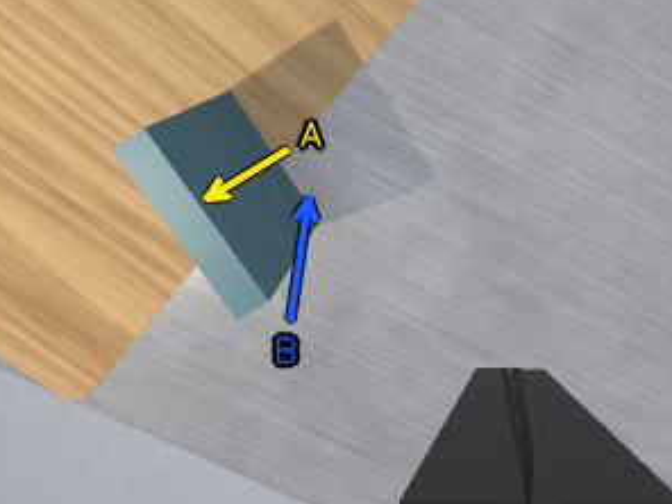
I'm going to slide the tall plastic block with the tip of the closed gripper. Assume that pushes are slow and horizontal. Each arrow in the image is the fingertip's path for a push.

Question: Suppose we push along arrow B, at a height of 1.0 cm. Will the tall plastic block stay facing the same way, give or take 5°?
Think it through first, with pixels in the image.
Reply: The push goes from (290, 319) to (308, 199).
In the image, it goes mostly up.
The center of mass is at (233, 191). Projected to the push's height, it's at (256, 171).
The push's line passes right of the center of mass.
Pushing up, right of the center of mass, turns it counterclockwise.
Answer: No
